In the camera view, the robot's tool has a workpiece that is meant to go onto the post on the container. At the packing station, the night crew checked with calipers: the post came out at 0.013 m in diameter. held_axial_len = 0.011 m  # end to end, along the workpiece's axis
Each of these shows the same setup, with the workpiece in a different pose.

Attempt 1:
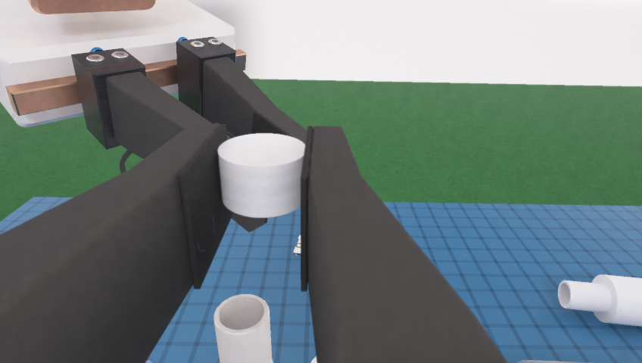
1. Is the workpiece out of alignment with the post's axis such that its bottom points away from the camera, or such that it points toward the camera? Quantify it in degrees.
0°
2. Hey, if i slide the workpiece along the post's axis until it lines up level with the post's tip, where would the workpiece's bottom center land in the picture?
[270, 300]
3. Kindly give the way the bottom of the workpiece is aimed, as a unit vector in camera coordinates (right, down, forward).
[-0.04, 0.89, 0.46]

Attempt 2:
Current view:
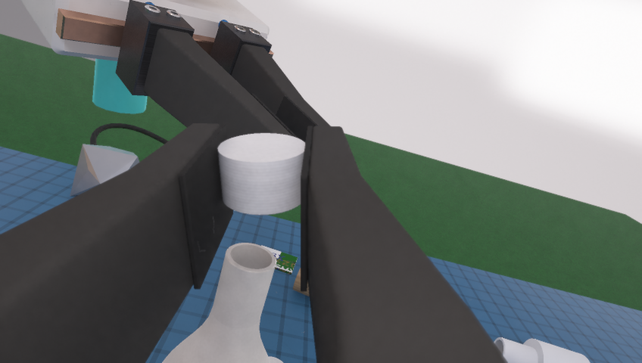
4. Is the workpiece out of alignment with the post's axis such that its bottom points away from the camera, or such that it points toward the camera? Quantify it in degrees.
3° away
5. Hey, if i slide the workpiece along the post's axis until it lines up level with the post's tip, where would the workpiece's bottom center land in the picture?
[243, 277]
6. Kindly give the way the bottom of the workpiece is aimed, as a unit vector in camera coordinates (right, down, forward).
[-0.02, 0.91, 0.42]

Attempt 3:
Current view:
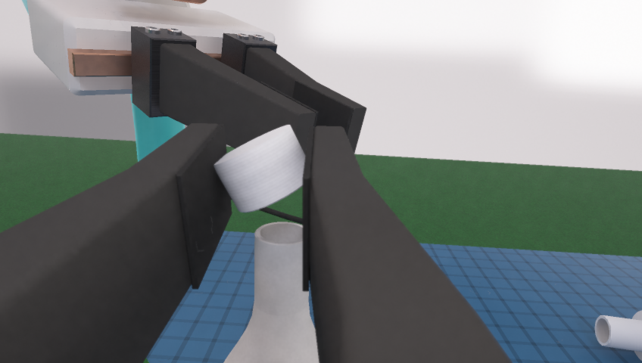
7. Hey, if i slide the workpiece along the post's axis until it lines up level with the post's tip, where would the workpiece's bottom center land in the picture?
[275, 239]
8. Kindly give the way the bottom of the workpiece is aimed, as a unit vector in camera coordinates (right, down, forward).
[0.43, 0.87, 0.26]

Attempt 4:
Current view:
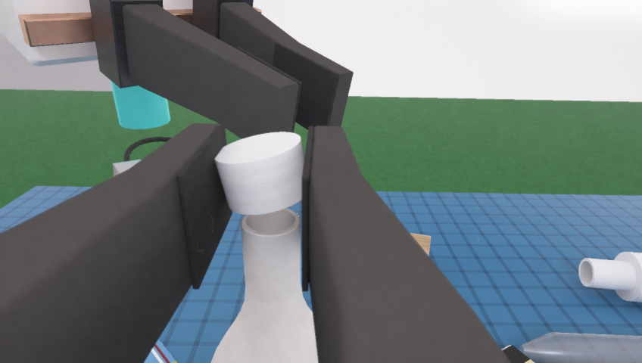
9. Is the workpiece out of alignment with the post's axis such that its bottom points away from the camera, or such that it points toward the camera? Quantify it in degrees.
2° toward
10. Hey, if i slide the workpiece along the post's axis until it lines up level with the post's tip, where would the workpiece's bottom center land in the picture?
[271, 219]
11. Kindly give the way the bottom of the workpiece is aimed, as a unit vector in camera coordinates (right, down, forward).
[0.17, 0.90, 0.40]

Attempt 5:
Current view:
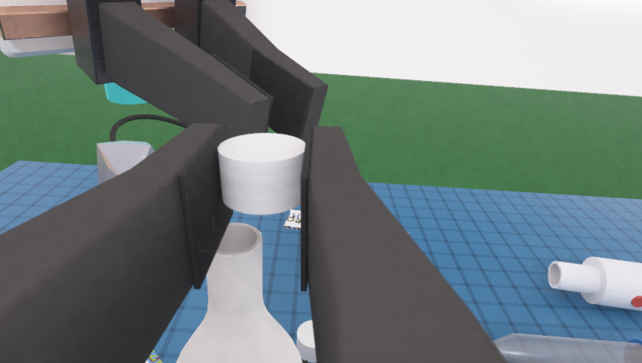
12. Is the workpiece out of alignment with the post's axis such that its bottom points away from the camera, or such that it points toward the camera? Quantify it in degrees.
4° toward
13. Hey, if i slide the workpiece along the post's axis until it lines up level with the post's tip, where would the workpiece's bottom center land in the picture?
[264, 240]
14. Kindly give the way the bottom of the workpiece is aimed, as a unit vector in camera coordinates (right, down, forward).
[-0.02, 0.91, 0.42]

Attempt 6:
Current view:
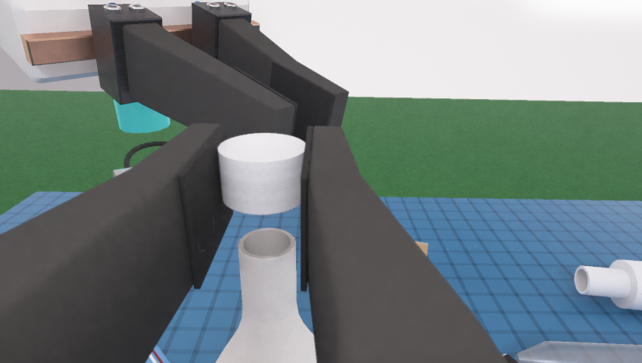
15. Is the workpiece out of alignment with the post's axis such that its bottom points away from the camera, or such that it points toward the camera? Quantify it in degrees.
0°
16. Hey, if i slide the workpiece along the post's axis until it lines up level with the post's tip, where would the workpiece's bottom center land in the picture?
[267, 242]
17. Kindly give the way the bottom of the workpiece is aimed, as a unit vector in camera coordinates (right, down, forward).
[-0.02, 0.91, 0.42]

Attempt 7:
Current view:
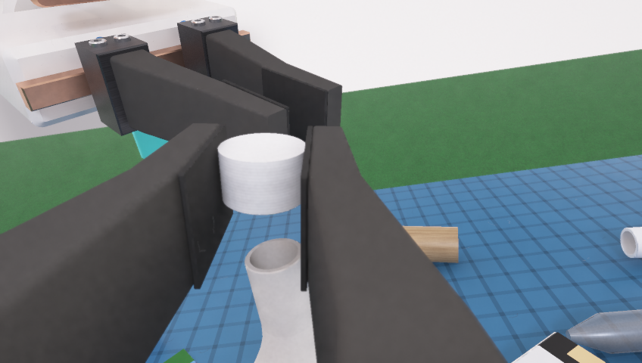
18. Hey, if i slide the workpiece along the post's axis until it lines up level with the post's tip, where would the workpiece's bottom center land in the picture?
[276, 244]
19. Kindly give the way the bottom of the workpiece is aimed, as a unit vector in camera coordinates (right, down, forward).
[-0.02, 0.91, 0.42]

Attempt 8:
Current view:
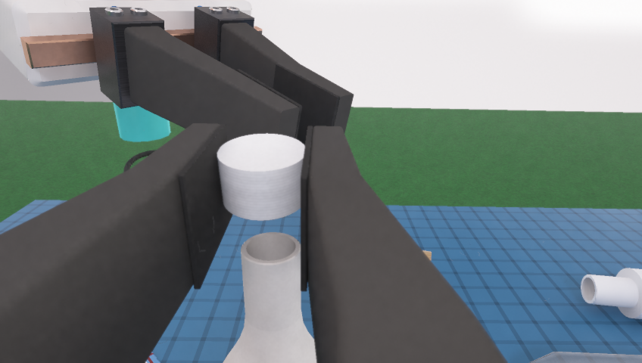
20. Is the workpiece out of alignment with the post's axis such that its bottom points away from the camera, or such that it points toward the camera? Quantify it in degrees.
7° away
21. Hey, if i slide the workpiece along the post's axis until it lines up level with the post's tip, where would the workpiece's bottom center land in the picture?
[266, 239]
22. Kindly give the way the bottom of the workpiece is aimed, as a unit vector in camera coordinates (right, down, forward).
[-0.02, 0.87, 0.50]
